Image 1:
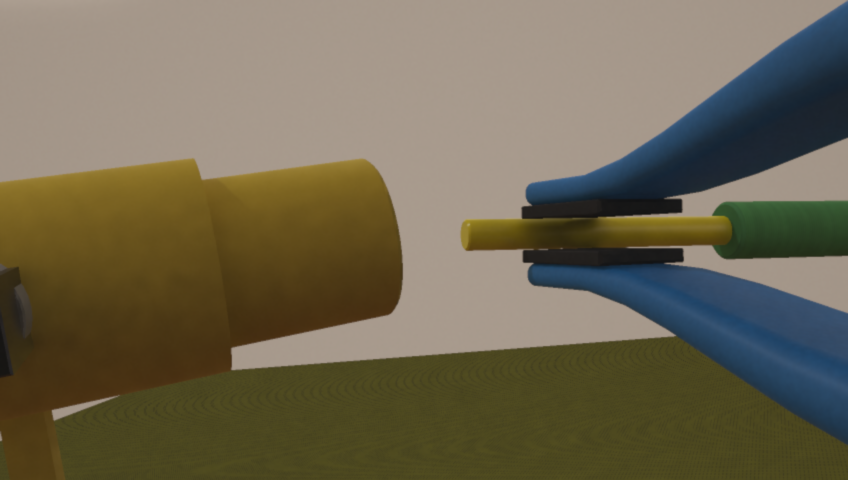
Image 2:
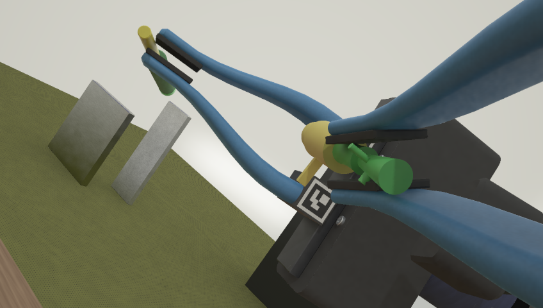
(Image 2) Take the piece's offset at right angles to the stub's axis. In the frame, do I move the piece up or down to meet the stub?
up
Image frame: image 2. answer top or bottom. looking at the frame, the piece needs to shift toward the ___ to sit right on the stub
top
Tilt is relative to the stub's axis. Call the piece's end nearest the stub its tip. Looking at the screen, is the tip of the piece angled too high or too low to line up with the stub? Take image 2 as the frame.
Too high
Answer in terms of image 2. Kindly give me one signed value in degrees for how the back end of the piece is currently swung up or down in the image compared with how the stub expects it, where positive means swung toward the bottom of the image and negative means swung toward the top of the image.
+10°
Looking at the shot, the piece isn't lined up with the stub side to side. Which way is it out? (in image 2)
Right
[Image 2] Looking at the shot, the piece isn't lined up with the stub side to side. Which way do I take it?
Left
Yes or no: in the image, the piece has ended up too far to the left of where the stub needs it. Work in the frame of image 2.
No
